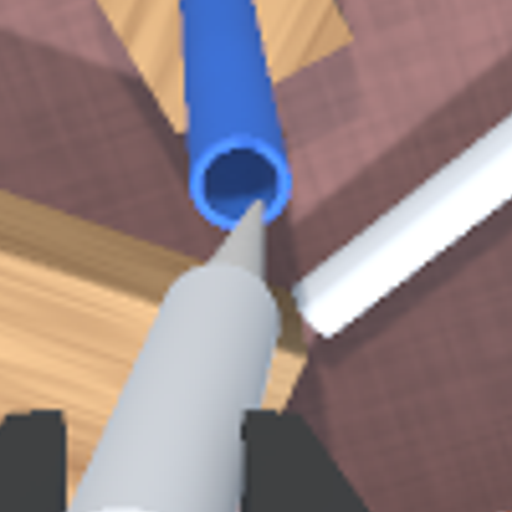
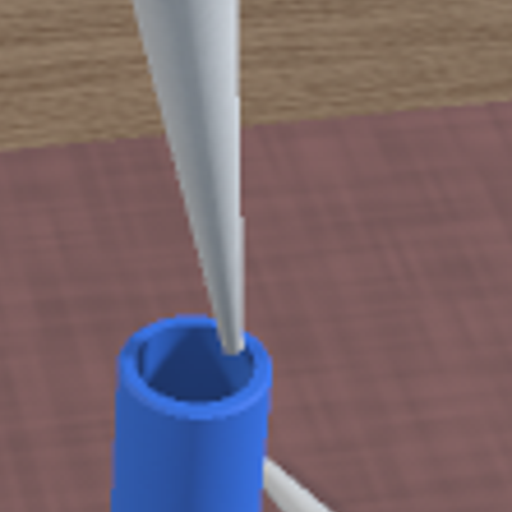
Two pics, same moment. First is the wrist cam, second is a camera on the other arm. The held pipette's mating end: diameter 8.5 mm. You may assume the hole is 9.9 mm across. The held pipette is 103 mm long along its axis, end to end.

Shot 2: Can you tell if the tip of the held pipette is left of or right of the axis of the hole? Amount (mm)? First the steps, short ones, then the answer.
Leading end at [233, 346], hole at [195, 363]
Gap along the axis ≈ 0.3 mm
Pushed straight in, it lands at [232, 349]
Its miss has a component of 36.5 px right
Scale that way ≈ 12.12 px/mm
Offset = 36.5 / 12.12 = 3.0 mm
Answer: right, 3.0 mm
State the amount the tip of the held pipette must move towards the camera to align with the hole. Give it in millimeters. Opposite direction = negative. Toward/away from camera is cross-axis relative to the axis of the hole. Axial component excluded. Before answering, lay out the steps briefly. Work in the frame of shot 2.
Shot 2: leading end at [233, 346], hole at [195, 363]
Shot 1: leading end at [258, 206], hole at [240, 184]
Let g be the gap along the axis, d the offset away from shot 2's camera, and s the offset to the right in shot 2
s ≈ 3.0 mm
In shot 2 it looks 1.6 mm out along the axis: 0.75 g + 0.66 d - 0.01 s = 1.6
In shot 1 it looks 1.8 mm across the axis (right is positive): 1.0 d - 0.06 s = 1.8
Solving: g = 0.4 mm, d = 2.0 mm
Answer: +2.0
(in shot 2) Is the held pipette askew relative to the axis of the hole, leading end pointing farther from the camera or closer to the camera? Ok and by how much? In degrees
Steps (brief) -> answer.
If it were straight, the held pipette would be seen about 49° from end-on
It's seen about 42° from end-on
Its rear end leans 49 - 42 = 7° closer to the camera, so its leading end points farther from the camera
Answer: farther, 7 degrees
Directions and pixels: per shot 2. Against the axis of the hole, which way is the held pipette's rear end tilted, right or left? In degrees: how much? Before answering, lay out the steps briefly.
Leading end at [233, 346]
30 mm back along its center line: [196, 83]
If it were straight, that would be at [256, 49]
The difference has a component of 57.4 px left
At about 13.22 px/mm, that's 57.4 / 13.22 = 4.3 mm
Its rear end leans asin(4.3 / 30) = 8° that way, so its leading end points right
Answer: left, 8 degrees
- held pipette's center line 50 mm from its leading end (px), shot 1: [214, 335]
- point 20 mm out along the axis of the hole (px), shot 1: [249, 249]
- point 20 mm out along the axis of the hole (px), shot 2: [208, 170]
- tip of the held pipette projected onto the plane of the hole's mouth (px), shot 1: [258, 205]
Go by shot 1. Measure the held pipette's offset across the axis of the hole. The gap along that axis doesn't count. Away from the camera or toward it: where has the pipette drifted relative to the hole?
Away from it
